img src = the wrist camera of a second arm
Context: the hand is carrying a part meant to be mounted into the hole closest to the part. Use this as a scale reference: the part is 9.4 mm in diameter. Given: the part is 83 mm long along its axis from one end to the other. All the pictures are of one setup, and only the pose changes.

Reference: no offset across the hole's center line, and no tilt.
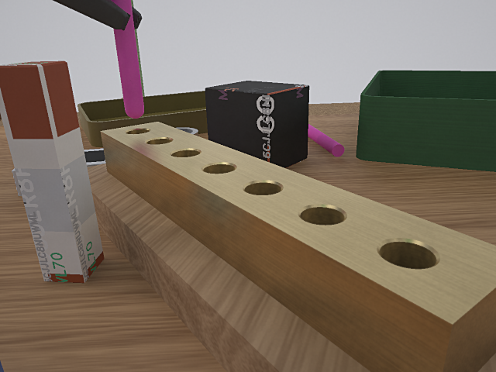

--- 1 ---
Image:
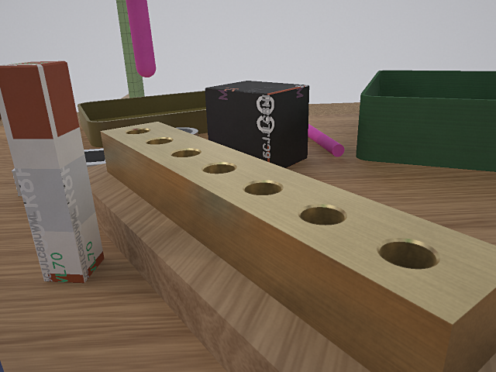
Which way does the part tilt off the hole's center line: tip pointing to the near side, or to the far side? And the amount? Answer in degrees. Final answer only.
0 degrees

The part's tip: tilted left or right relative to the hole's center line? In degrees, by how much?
right, 1 degree
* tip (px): [147, 77]
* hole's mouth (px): [137, 131]

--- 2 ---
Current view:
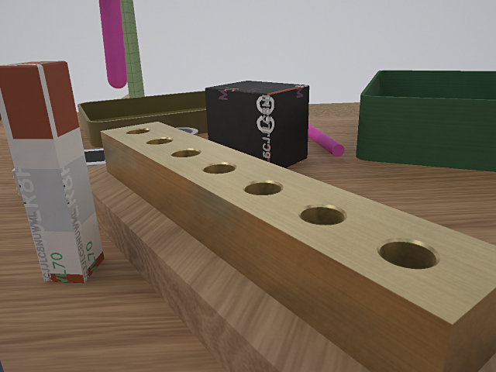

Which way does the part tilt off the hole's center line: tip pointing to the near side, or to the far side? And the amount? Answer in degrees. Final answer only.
far side, 2 degrees

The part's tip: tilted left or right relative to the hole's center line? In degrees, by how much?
left, 3 degrees
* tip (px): [118, 88]
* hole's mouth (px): [137, 131]

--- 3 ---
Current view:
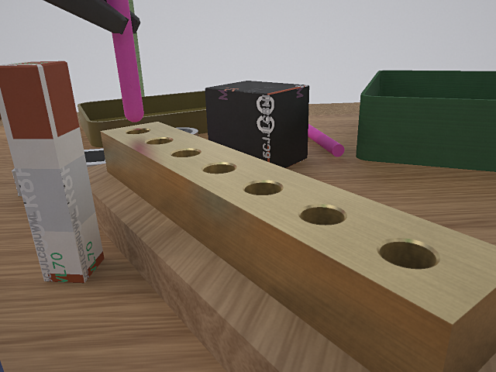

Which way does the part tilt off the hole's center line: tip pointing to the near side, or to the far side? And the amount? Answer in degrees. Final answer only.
far side, 1 degree

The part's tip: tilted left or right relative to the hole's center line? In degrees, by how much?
right, 1 degree
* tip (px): [135, 121]
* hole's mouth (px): [137, 131]
